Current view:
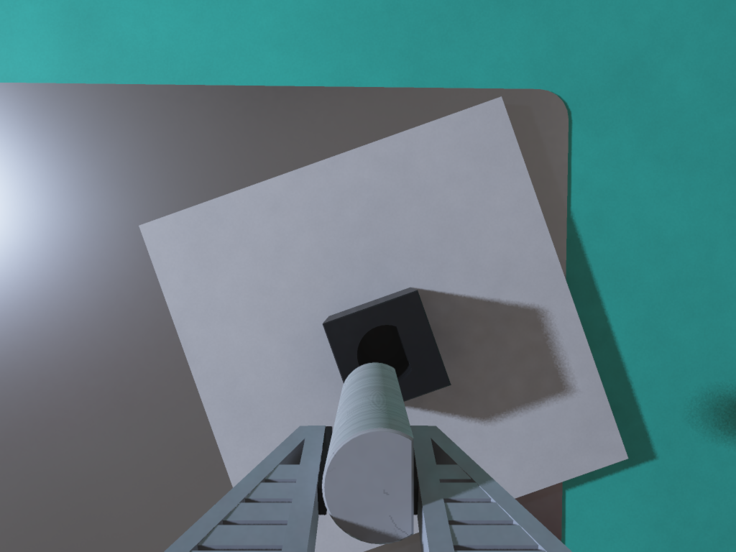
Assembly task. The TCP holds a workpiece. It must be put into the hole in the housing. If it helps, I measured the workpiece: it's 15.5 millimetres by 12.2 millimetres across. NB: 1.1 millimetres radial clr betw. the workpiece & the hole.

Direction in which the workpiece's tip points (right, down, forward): [0.00, -0.01, 1.00]
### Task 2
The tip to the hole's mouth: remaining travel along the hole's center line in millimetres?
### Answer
Unclear from nearly end-on: about 21 to 36 mm. A look from the side would settle it.
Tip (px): (375, 396)
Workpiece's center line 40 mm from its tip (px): (379, 468)
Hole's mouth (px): (386, 354)
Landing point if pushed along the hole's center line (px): (373, 367)
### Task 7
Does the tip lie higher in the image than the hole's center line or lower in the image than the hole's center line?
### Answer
Lower
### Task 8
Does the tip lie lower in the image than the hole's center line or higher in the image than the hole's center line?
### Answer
Lower
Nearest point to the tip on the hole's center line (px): (392, 379)
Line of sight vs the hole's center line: 10.2°
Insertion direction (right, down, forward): [0.00, -0.01, 1.00]
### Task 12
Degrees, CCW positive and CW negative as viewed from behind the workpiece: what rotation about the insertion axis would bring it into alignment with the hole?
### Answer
19.5°
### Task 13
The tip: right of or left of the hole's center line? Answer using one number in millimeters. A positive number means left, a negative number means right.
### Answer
4
